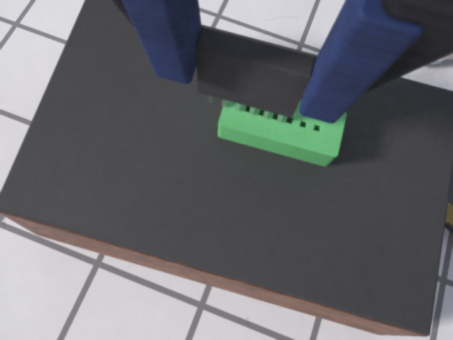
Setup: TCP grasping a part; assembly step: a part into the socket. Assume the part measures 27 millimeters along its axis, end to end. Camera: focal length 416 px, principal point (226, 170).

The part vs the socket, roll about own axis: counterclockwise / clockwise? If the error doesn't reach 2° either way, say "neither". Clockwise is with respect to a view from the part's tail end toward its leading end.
neither

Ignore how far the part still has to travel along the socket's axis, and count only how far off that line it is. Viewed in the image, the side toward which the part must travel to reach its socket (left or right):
Right

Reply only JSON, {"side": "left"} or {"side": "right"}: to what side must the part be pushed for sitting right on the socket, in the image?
{"side": "right"}

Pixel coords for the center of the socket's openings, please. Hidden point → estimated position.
(283, 118)

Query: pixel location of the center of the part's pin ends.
(244, 110)

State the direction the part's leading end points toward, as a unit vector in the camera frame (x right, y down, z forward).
[-0.04, 0.27, 0.96]

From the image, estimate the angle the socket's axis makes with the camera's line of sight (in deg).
24°

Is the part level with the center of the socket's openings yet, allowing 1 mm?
yes

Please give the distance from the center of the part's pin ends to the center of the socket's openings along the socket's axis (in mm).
0.2 mm

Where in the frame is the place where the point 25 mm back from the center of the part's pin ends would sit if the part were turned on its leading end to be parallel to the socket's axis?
(254, 57)

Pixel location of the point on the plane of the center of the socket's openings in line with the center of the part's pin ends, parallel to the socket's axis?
(244, 110)

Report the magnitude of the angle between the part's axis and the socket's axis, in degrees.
0°
